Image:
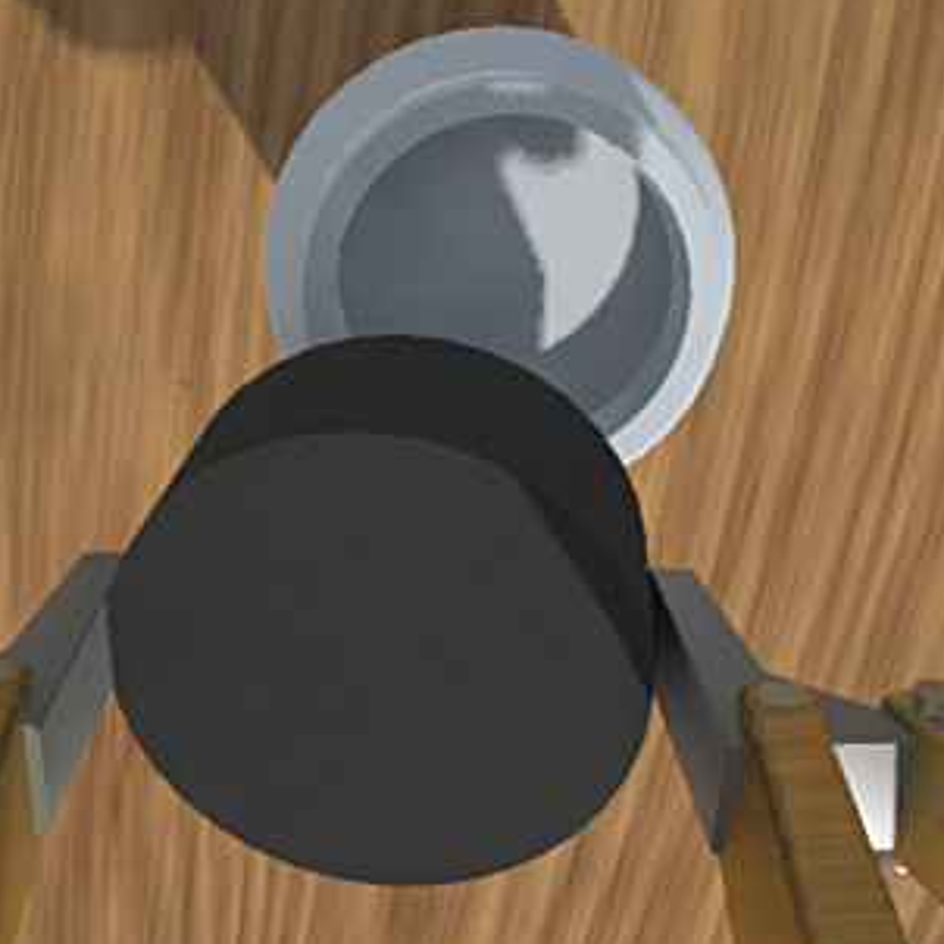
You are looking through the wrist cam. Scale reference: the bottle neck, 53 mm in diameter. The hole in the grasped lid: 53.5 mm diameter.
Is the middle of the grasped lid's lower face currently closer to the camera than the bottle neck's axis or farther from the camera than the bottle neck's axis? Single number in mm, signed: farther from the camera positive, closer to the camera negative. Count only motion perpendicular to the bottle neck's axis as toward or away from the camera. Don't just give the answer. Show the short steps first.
Leading end at (406, 559), bottle neck at (514, 295)
Gap along the axis ≈ 9.9 mm
Pushed straight on, it lands at (406, 528)
Its miss has a component of 215.8 px farther from the camera
Scale that way ≈ 7.83 px/mm
Offset = 215.8 / 7.83 = 27.6 mm
Answer: 27.6

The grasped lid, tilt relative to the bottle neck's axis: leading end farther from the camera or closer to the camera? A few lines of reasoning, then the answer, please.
Leading end at (406, 559)
20 mm back along its center line: (381, 653)
If it were straight, that would be at (406, 633)
The difference has a component of 18.5 px farther from the camera
At about 8.51 px/mm, that's 18.5 / 8.51 = 2.2 mm
Its rear end leans asin(2.2 / 20) = 6° that way, so its leading end points closer to the camera
Answer: Closer

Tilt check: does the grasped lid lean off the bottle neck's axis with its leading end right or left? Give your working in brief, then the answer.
Leading end at (406, 559)
20 mm back along its center line: (381, 653)
If it were straight, that would be at (406, 633)
The difference has a component of 29.2 px left
At about 9.5 px/mm, that's 29.2 / 9.5 = 3.1 mm
Its rear end leans asin(3.1 / 20) = 9° that way, so its leading end points right
Answer: Right
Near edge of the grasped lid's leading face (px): (363, 335)
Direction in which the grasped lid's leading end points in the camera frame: [0.16, -0.42, 0.89]
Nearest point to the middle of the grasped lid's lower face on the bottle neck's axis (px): (522, 312)
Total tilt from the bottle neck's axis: 11 degrees
